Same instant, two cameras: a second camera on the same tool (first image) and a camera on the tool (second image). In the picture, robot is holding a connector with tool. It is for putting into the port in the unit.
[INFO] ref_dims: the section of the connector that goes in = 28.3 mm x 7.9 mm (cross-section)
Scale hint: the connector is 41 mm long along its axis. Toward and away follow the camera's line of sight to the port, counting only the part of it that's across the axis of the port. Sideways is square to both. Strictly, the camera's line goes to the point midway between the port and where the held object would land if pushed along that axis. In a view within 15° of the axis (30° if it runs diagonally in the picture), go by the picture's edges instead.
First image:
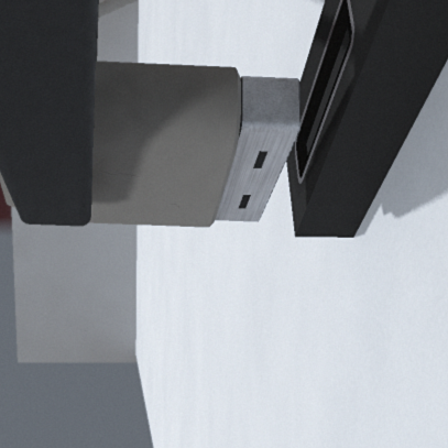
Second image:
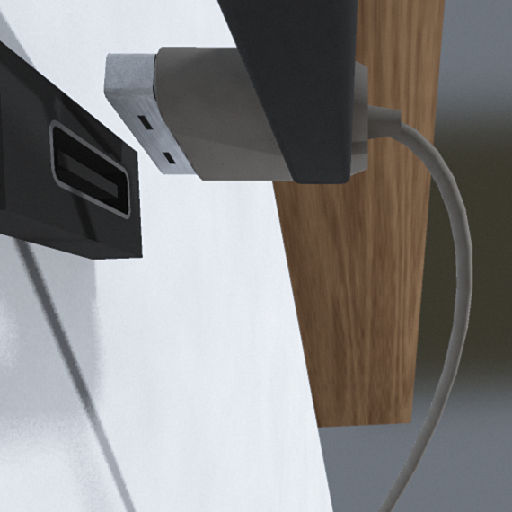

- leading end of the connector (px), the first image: [276, 158]
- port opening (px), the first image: [320, 97]
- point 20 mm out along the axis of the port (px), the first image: [189, 95]
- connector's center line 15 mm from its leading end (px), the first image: [176, 154]
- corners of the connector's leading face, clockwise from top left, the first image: [300, 73], [301, 128], [258, 224], [258, 181]
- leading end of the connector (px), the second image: [138, 121]
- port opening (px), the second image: [95, 176]
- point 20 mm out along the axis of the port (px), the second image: [209, 172]
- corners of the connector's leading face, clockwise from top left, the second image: [105, 49], [165, 141], [163, 177], [102, 95]
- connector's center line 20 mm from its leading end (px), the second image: [250, 121]
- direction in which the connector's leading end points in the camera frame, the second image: [-1.00, 0.01, -0.03]
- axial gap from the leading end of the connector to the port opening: 0.0072 m
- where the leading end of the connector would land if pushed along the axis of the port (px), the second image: [97, 122]
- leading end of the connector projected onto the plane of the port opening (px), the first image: [324, 159]
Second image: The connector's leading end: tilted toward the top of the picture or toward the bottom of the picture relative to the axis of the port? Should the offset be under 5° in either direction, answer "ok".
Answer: ok
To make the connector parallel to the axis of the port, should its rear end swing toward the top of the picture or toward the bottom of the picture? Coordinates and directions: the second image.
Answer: up
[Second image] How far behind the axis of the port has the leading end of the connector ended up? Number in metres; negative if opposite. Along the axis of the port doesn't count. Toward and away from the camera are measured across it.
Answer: 0.0049
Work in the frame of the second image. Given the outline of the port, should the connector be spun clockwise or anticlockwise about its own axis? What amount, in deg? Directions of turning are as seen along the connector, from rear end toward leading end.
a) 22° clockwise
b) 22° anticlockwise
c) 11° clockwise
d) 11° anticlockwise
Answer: d
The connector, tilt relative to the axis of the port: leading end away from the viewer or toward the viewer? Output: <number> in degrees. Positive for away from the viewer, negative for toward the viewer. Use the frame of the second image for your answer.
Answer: 1
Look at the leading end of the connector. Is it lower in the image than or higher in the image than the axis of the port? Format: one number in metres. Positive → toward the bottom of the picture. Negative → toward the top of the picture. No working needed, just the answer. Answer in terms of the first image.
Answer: 0.0087
